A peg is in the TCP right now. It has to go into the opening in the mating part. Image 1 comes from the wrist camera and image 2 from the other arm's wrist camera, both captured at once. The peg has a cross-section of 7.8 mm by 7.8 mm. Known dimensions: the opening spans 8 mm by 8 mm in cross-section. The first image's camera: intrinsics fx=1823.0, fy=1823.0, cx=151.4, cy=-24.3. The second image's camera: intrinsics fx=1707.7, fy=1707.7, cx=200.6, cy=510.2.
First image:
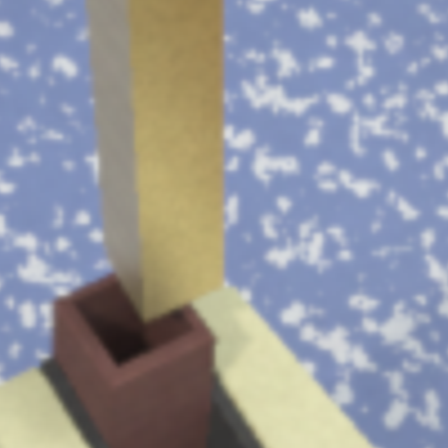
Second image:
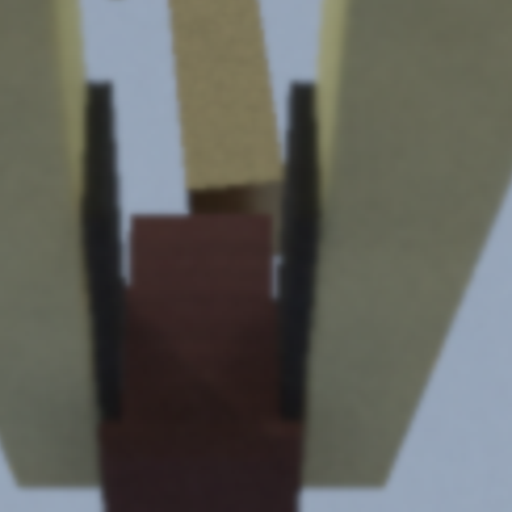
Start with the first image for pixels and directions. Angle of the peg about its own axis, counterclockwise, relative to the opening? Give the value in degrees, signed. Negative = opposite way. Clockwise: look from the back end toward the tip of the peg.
-4
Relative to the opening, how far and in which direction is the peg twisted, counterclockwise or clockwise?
It's twisted 4° clockwise.
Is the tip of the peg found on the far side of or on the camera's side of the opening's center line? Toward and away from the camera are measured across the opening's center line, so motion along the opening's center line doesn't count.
Far side
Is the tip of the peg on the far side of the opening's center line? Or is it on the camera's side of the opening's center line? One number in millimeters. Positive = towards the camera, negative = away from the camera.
-1.6
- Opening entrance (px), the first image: (133, 315)
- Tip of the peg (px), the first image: (164, 271)
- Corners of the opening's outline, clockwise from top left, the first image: (71, 302), (149, 266), (196, 329), (117, 368)
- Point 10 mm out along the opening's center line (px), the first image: (137, 245)
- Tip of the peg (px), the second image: (238, 222)
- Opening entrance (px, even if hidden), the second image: (201, 262)
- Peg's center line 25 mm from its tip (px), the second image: (216, 34)
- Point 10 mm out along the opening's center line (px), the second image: (201, 177)
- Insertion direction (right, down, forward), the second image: [0.00, 0.78, -0.62]
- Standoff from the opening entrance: 4.5 mm
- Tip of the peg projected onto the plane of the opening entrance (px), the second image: (239, 262)
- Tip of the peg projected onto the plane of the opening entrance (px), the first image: (162, 302)
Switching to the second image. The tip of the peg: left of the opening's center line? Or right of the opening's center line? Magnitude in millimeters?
Right, 3.0 mm
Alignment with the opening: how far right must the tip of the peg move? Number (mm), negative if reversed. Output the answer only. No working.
-3.0
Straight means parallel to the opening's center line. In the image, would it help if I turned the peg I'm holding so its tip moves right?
No
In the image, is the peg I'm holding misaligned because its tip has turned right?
Yes
